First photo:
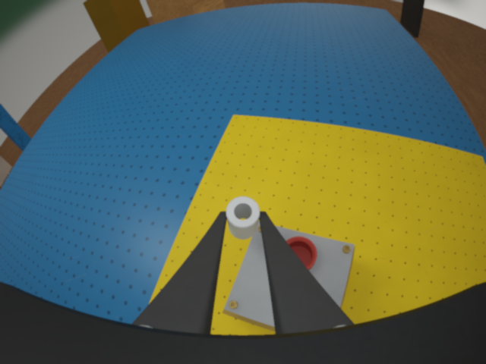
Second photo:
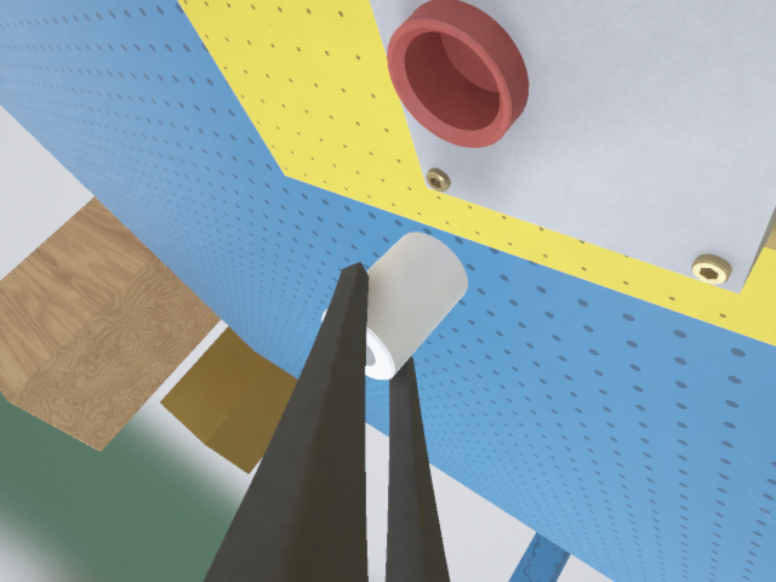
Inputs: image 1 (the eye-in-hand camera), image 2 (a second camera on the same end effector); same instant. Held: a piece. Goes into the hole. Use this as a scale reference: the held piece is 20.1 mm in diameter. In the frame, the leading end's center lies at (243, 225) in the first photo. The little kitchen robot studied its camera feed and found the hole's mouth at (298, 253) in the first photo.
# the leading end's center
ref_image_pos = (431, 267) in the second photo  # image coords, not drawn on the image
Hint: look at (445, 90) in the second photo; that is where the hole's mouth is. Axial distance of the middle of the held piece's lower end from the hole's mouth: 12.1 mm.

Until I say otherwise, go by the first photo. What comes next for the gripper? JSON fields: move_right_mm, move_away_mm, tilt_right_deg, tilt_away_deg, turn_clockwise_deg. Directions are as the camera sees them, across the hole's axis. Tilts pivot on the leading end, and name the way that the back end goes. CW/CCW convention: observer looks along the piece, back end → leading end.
{"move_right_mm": 33.7, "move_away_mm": -25.6, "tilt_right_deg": -9, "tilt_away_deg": 8, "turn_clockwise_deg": 0}
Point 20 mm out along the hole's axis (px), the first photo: (299, 245)
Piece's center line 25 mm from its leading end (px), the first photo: (243, 213)
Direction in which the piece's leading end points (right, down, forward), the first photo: [0.00, 0.47, 0.88]
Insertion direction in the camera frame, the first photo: [0.18, 0.55, 0.82]
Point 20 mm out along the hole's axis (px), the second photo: (379, 164)
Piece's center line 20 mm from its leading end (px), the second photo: (380, 321)
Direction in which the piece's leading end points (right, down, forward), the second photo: [0.61, -0.62, 0.49]
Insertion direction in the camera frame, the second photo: [0.59, -0.74, 0.32]
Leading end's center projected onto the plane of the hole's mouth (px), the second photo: (459, 231)
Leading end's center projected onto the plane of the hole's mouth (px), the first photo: (245, 231)
